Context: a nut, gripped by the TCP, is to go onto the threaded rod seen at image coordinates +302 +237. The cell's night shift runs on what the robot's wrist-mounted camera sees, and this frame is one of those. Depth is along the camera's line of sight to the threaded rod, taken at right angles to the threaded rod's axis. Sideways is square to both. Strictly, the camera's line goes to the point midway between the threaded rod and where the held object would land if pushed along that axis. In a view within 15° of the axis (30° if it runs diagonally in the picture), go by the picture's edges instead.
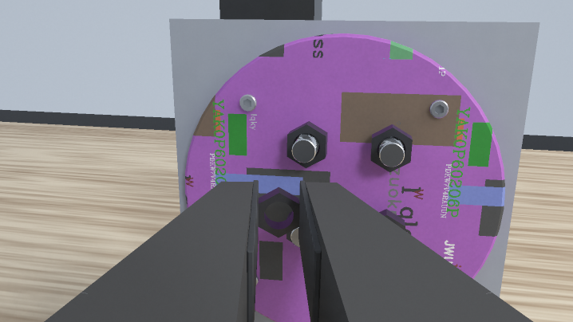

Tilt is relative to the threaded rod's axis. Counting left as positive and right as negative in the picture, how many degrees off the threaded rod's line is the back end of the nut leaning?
-10°
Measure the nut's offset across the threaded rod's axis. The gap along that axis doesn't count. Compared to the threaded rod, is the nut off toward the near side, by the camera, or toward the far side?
Toward the near side, 6.1 mm.
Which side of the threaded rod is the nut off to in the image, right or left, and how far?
Left, 8.1 mm
